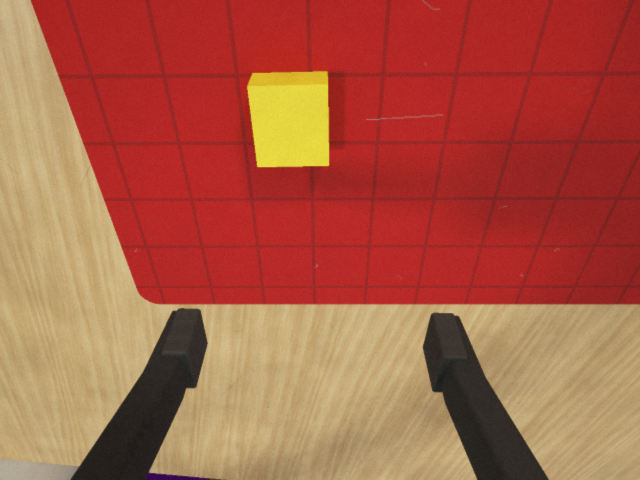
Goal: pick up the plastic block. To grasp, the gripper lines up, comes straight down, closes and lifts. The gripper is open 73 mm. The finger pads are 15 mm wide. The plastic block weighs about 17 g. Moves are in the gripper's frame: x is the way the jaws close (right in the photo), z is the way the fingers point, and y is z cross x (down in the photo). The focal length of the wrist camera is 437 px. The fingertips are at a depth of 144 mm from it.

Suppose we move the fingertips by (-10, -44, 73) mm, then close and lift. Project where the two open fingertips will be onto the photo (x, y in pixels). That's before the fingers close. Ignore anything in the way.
(202, 111) and (385, 115)

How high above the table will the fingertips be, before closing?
22 mm

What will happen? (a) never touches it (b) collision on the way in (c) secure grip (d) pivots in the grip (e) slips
a

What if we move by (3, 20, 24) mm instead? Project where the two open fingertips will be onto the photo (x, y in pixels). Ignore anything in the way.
(231, 314) and (413, 317)
